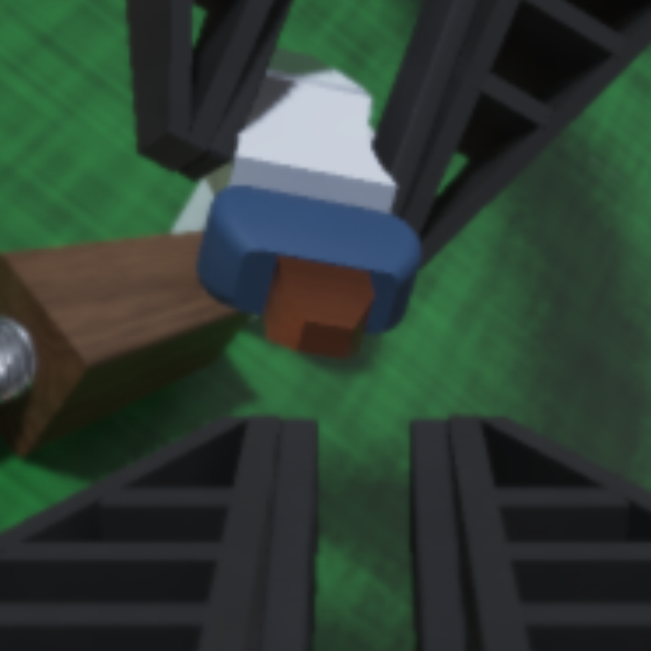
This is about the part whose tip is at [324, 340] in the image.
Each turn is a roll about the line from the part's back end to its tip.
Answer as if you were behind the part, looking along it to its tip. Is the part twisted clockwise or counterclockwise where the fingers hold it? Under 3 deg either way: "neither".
clockwise
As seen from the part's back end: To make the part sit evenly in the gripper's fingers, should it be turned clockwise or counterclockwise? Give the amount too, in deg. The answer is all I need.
counterclockwise, 18 deg
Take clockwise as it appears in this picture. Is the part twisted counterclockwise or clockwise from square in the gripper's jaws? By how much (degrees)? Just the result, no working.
counterclockwise, 18 deg
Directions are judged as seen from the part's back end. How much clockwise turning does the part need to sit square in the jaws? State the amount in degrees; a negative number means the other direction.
-18
